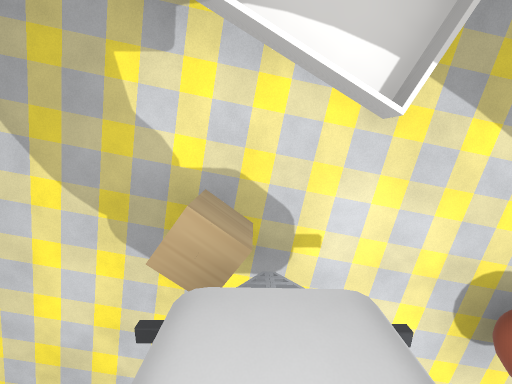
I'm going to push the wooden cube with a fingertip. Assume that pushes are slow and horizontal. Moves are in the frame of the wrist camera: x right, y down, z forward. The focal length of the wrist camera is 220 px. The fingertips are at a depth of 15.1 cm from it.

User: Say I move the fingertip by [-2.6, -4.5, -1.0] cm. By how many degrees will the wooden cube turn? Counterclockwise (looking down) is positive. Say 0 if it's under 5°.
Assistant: 36

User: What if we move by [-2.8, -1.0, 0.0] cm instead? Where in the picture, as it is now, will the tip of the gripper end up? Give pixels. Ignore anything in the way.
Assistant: [228, 263]

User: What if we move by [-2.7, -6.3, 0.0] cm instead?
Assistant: [229, 185]

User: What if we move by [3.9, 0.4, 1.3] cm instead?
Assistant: [319, 276]

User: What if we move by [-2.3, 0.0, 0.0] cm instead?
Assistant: [235, 277]

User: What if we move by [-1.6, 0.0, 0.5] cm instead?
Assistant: [245, 274]
